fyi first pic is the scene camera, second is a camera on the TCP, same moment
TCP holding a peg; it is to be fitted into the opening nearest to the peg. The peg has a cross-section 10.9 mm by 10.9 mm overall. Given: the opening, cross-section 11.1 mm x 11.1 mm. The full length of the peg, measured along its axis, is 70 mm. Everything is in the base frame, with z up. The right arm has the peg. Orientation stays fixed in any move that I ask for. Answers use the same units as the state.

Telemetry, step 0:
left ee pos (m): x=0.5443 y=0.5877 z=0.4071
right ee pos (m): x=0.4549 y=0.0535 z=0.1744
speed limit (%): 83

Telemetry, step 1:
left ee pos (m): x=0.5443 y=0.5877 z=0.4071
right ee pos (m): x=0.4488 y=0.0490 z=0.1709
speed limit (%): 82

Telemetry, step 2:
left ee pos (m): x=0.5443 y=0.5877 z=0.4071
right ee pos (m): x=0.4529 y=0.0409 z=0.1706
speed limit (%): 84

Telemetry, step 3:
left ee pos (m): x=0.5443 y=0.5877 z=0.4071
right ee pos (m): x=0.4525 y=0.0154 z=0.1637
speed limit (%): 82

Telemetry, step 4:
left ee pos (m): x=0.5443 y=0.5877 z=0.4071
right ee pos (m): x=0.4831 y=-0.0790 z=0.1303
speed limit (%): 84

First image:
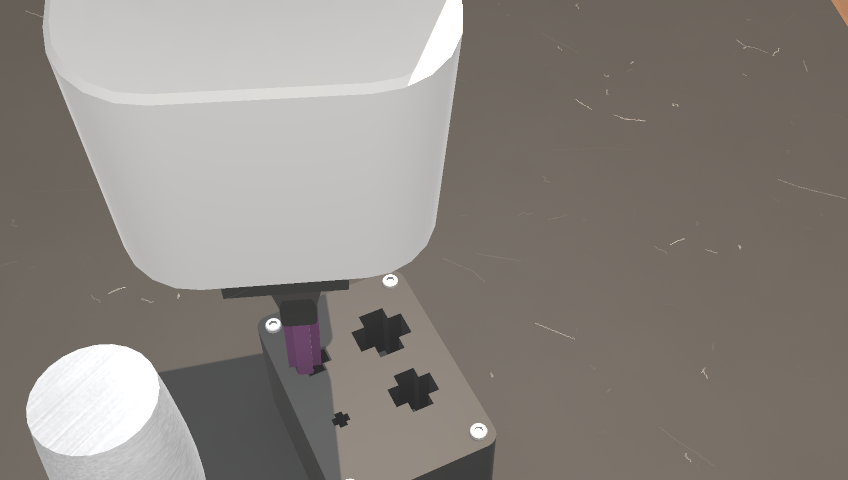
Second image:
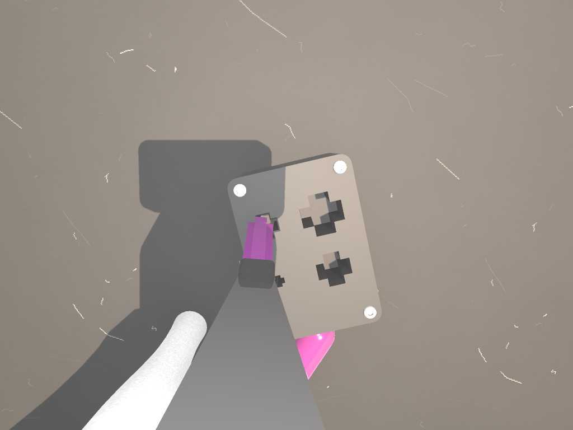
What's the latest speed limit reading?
84%
